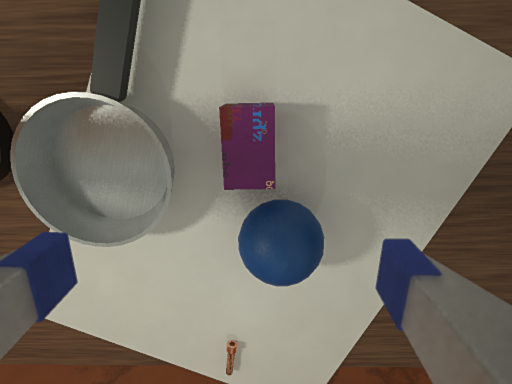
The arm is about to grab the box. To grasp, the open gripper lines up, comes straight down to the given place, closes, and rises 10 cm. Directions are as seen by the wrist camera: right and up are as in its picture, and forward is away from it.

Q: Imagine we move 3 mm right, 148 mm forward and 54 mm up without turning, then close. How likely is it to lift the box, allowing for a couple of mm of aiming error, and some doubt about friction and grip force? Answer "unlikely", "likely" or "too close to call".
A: too close to call

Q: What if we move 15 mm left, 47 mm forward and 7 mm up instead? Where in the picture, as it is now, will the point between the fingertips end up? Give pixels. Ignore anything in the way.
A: (200, 222)

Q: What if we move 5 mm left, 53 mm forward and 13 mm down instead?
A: (225, 265)

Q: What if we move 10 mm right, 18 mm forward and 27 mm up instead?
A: (258, 172)

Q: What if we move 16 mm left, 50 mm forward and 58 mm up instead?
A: (199, 107)

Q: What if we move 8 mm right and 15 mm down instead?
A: (251, 313)

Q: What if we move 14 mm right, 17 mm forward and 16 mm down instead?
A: (269, 297)
